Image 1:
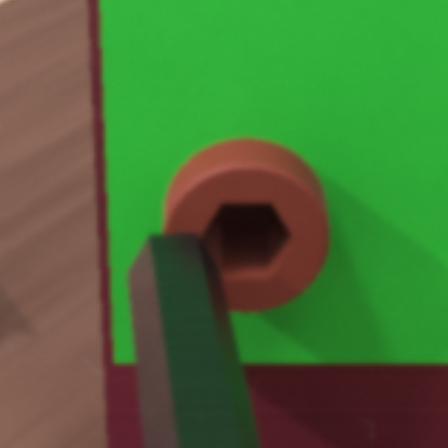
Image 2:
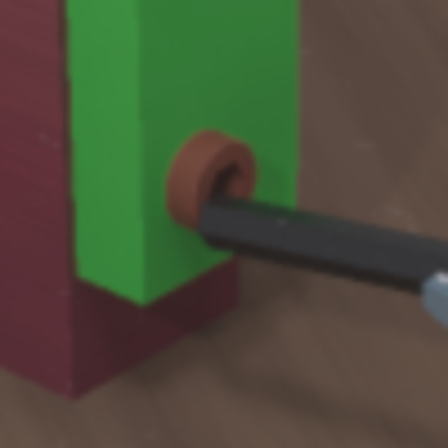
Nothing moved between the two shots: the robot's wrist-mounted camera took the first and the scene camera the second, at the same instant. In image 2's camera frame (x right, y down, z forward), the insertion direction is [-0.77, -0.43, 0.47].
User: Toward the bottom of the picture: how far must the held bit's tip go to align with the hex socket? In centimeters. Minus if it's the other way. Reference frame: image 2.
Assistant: -0.5
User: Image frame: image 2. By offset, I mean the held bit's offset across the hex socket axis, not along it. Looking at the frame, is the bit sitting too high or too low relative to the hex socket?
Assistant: Too low
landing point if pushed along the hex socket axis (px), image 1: [173, 255]
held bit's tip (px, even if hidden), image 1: [172, 269]
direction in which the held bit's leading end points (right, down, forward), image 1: [-0.08, -0.48, 0.87]
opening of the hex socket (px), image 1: [246, 241]
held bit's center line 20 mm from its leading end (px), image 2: [310, 241]
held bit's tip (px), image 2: [211, 220]
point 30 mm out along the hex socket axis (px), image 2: [367, 248]
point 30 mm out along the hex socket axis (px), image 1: [250, 401]
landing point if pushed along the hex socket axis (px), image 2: [197, 214]
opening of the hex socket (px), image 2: [226, 189]
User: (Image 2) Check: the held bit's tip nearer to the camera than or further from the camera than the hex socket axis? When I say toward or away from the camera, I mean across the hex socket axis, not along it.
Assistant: nearer
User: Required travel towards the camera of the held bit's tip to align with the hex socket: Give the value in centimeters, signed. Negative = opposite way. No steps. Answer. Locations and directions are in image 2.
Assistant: -0.5
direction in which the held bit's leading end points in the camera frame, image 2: [-0.81, -0.29, 0.50]
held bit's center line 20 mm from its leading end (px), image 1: [186, 348]
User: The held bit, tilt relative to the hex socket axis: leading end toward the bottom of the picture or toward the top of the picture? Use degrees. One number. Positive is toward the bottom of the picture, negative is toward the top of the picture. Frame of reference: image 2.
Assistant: 9
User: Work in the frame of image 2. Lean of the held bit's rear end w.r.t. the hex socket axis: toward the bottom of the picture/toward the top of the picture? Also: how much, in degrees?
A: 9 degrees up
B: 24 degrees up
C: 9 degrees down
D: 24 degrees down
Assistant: A
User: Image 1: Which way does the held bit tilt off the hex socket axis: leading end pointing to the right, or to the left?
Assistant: left
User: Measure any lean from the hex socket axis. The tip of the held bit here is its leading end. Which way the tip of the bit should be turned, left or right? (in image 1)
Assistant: It should be turned to the right.
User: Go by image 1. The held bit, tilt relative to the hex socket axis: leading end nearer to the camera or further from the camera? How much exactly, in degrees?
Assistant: 7 degrees further
